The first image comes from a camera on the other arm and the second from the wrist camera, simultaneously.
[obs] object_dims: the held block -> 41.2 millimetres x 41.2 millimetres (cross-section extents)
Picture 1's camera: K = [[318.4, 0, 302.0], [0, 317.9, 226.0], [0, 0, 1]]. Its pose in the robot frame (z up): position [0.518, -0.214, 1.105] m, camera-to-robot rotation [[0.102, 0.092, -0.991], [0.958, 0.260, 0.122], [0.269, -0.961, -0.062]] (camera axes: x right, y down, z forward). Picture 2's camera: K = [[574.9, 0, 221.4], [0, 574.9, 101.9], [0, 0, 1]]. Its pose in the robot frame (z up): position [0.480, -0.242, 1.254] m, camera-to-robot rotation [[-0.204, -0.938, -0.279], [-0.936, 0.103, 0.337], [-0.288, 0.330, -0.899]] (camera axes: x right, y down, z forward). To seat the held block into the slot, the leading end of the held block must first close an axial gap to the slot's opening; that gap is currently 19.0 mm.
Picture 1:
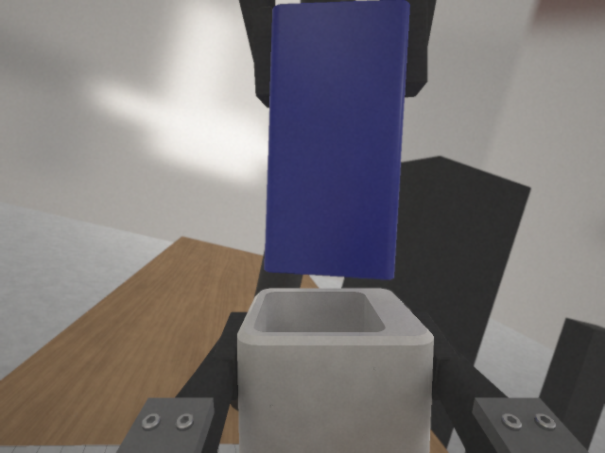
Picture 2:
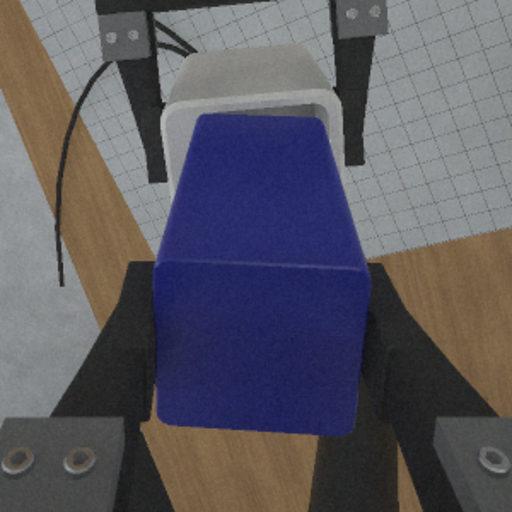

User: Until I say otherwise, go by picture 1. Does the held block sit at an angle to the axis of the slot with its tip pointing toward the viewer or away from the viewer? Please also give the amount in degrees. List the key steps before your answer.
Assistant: Tip at x=329, y=264
50 mm back along its center line: x=335, y=127
If it were straight, that would be at x=330, y=126
The difference has a component of 0.9 px away from the viewer
At about 0.61 px/mm, that's 0.9 / 0.61 = 1.5 mm
Its tail end leans asin(1.5 / 50) = 2° that way, so its tip points toward the viewer
=> 2° toward
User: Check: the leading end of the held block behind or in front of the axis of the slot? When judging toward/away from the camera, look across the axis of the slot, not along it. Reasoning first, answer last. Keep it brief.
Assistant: Picture 1: tip at x=329, y=264, slot at x=317, y=308
Picture 2: tip at x=257, y=173, slot at x=269, y=166
Let g be the gap along the axis, d the offset away from picture 1's camera, and s the offset to the right in picture 1
s ≈ 4.7 mm
In picture 1 it looks 15.9 mm out along the axis: 0.94 g + 0.34 d - 0.01 s = 15.9
In picture 2 it looks 1.7 mm out along the axis: 0.4 g + 0.91 d - 0.1 s = 1.7
Solving: g = 19.1 mm, d = -6.0 mm
=> in front
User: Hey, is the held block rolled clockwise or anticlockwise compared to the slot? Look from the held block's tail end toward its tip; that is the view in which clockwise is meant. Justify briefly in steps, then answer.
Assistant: Across its tip, its midline runs from x=276, y=261 to x=385, y=267
Matched to the slot, that would run from x=275, y=262 to x=383, y=266
So it's rolled about 7° clockwise
=> clockwise
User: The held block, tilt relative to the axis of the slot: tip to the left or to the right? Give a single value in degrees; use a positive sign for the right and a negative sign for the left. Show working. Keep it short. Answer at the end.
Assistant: Tip at x=329, y=264
50 mm back along its center line: x=335, y=127
If it were straight, that would be at x=330, y=126
The difference has a component of 5.2 px to the right
At about 2.79 px/mm, that's 5.2 / 2.79 = 1.9 mm
Its tail end leans asin(1.9 / 50) = 2° that way, so its tip points to the left
=> -2
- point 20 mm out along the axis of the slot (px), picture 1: x=317, y=258
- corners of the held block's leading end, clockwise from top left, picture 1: x=263, y=271, x=285, y=253, x=378, y=258, x=394, y=280
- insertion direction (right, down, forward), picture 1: [0.00, 1.00, 0.09]
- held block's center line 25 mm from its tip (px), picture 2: x=257, y=210
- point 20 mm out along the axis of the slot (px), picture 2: x=272, y=190
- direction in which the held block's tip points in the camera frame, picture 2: [0.06, -0.32, 0.95]
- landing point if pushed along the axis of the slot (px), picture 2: x=256, y=151
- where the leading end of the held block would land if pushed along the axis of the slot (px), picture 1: x=329, y=314
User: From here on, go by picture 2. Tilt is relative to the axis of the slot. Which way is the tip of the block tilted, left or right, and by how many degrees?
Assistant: Right, 2 degrees
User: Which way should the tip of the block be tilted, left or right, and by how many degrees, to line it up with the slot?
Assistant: Left, 2 degrees
